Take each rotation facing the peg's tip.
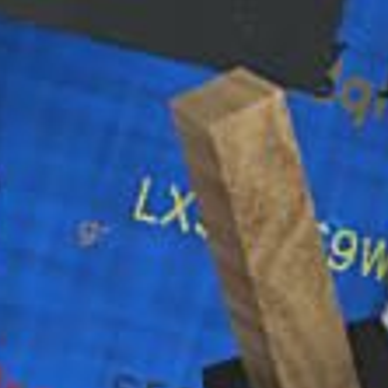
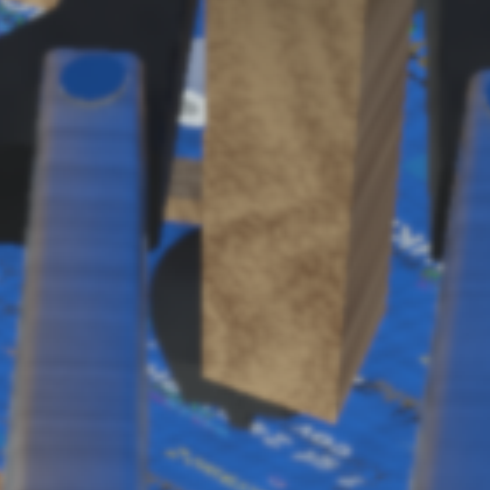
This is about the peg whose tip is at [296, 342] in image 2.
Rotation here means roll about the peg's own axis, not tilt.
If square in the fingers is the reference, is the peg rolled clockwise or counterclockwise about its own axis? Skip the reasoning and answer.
Counterclockwise
